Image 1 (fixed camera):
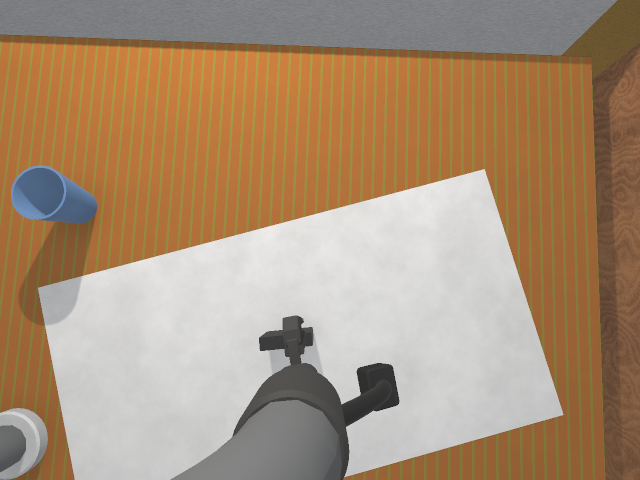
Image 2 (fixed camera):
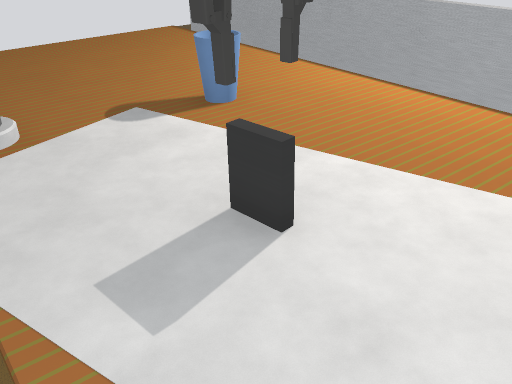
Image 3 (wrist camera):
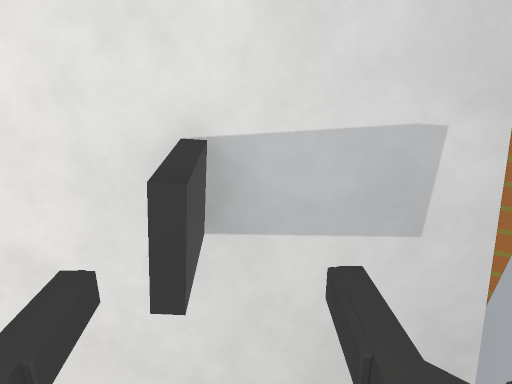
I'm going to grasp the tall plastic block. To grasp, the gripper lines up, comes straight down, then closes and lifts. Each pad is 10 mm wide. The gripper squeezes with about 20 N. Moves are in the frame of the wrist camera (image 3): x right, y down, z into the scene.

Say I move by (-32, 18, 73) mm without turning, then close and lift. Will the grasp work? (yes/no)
yes

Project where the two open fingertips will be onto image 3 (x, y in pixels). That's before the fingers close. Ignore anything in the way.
(94, 285) and (229, 283)

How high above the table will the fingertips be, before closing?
84 mm

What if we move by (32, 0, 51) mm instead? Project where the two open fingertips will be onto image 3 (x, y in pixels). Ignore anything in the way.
(225, 255) and (379, 253)

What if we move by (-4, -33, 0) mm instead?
(82, 167) and (310, 165)

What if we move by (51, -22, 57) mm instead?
(272, 202) and (419, 200)

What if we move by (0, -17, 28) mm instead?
(131, 219) and (311, 216)

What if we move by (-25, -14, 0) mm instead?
(9, 236) and (238, 233)

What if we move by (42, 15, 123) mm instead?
(253, 260) and (358, 259)

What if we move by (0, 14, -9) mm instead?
(83, 348) and (332, 343)
